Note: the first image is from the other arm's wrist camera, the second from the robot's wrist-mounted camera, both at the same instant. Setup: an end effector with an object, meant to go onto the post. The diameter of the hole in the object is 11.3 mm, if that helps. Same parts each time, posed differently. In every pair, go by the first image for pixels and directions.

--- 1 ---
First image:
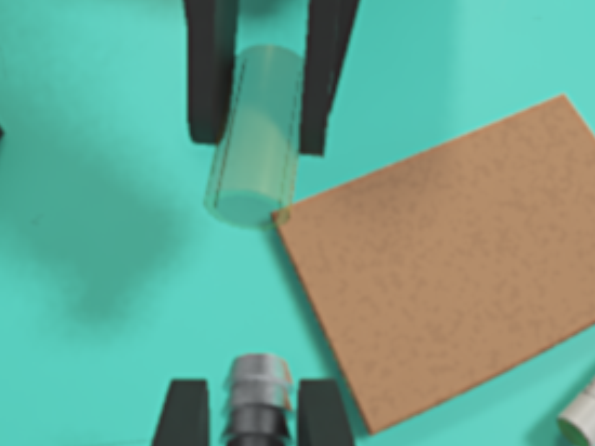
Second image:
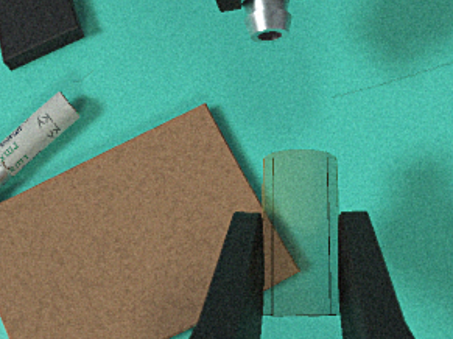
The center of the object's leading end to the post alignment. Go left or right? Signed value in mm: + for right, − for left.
3.3
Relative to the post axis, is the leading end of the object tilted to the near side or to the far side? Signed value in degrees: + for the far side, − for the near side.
9.4
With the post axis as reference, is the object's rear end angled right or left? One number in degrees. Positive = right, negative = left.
6.2
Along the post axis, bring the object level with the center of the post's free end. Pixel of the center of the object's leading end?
[237, 361]

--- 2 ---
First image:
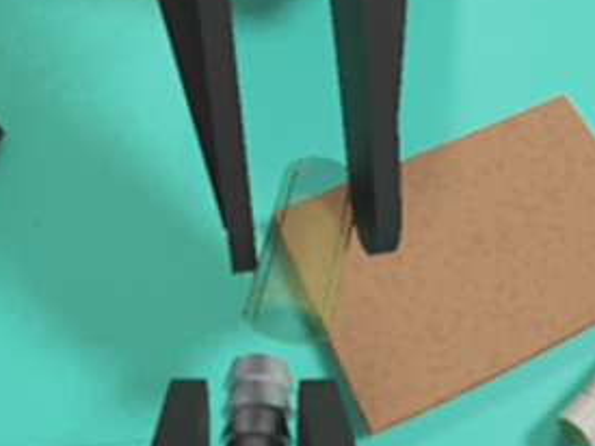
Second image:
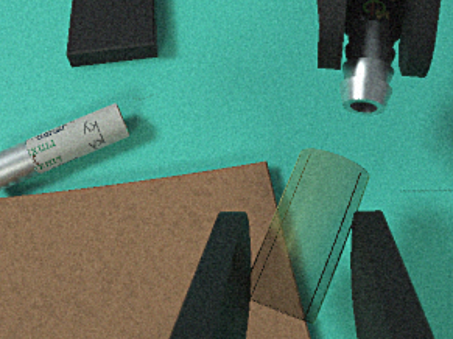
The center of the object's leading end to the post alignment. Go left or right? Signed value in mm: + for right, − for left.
-4.0
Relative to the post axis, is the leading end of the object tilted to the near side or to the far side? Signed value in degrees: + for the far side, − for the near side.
0.4
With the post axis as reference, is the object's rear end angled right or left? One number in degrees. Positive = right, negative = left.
12.0
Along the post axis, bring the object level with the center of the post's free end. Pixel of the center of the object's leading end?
[284, 383]
